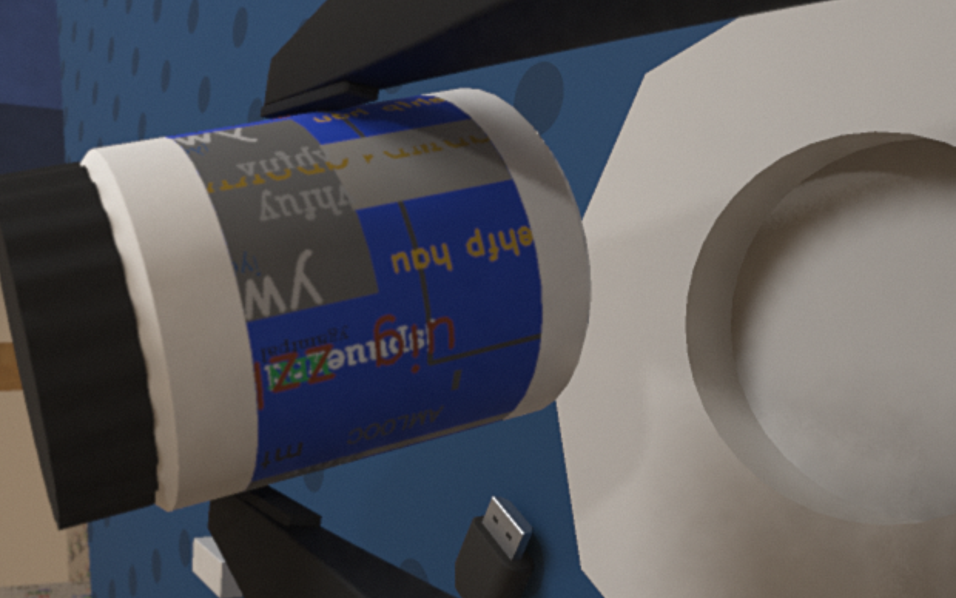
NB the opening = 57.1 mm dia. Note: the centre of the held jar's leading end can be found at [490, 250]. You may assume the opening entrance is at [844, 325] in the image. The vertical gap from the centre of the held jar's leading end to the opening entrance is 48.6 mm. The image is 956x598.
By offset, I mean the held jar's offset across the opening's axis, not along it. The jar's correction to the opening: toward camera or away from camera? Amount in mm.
Toward camera, 19.8 mm.

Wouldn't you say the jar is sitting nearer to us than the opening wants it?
No

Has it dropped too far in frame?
No

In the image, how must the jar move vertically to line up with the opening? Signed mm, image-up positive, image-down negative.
-8.5 mm

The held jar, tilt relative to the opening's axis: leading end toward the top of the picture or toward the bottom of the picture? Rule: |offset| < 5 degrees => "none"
Up

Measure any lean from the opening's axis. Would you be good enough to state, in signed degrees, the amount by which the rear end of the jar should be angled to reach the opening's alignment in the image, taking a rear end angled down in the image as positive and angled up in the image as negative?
-14°

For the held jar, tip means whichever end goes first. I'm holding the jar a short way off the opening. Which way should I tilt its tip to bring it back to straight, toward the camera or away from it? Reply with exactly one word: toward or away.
away

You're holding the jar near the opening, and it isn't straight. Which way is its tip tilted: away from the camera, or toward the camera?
toward

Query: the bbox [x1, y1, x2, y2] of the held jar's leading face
[415, 101, 591, 396]

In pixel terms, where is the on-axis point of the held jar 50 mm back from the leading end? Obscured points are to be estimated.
[169, 320]

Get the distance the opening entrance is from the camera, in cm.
16.5 cm

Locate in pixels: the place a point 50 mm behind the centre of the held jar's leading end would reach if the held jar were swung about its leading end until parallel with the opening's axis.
[171, 230]

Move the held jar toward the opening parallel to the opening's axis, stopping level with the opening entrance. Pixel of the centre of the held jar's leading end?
[731, 266]

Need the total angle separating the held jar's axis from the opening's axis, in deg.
15 degrees

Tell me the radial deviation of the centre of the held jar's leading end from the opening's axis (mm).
21.5 mm
